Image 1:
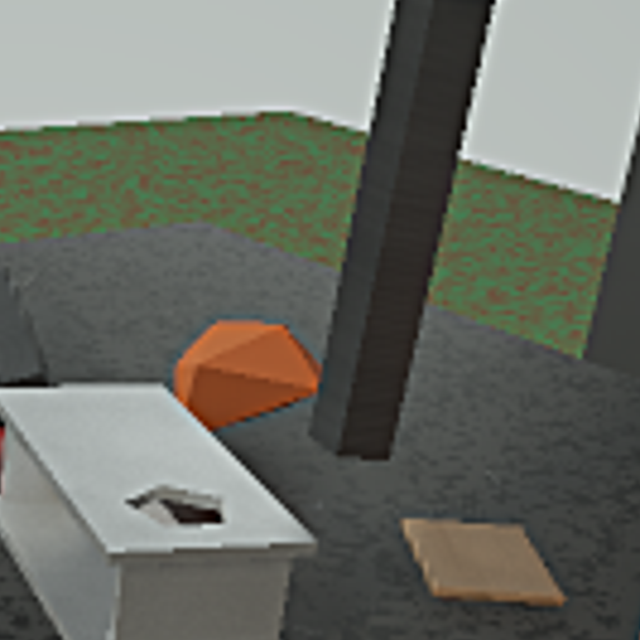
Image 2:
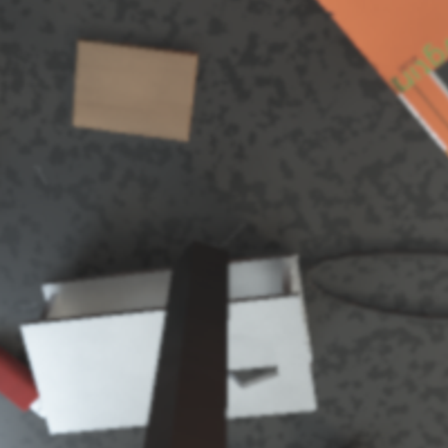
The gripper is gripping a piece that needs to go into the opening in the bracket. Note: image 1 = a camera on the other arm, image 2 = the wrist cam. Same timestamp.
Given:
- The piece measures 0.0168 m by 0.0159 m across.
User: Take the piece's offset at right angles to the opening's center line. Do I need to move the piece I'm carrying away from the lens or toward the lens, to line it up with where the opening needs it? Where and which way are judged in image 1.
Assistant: I need to move it toward the lens.
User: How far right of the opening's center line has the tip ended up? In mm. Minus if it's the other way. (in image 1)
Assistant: 30.4
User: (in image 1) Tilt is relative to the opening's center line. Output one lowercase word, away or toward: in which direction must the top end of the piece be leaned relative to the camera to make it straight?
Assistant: away
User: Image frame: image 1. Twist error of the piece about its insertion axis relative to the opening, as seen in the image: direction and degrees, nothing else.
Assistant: clockwise 10°
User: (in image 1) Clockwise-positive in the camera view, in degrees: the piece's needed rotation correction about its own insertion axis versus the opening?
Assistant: -10°
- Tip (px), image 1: (353, 444)
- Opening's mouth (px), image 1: (180, 506)
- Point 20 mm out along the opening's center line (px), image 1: (193, 403)
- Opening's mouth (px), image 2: (248, 360)
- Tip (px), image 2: (203, 267)
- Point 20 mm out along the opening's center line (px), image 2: (246, 403)
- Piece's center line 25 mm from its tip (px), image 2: (200, 314)
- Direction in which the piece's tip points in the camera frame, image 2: [0.05, -0.31, 0.95]
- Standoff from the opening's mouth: 8.5 mm
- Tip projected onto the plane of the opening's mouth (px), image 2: (206, 253)
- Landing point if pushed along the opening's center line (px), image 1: (346, 485)
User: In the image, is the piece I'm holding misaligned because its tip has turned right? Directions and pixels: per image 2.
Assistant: No
